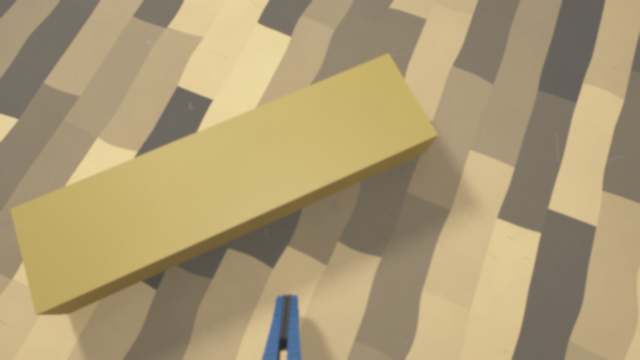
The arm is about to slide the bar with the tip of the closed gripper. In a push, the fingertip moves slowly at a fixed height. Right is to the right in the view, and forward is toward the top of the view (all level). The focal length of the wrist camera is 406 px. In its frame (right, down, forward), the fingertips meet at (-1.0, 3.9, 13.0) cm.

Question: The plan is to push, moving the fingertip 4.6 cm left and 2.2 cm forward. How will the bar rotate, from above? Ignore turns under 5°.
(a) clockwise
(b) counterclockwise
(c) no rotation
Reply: a
